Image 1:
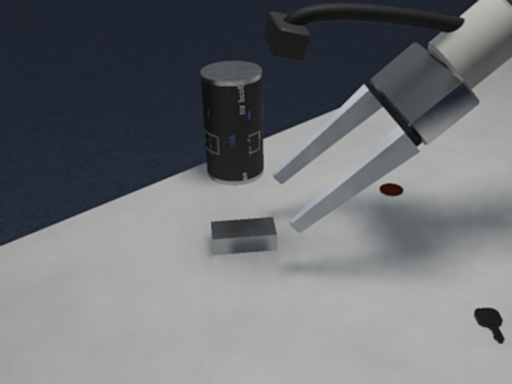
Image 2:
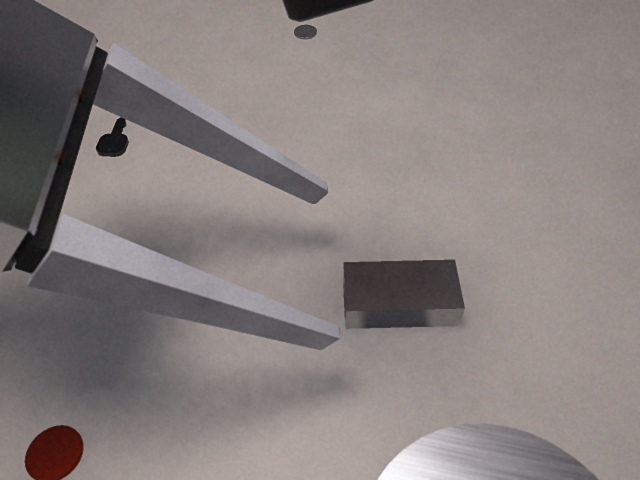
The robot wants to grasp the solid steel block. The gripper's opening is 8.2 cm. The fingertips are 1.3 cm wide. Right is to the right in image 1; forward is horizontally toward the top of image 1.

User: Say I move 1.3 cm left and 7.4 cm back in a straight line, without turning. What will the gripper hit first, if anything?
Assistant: Nothing
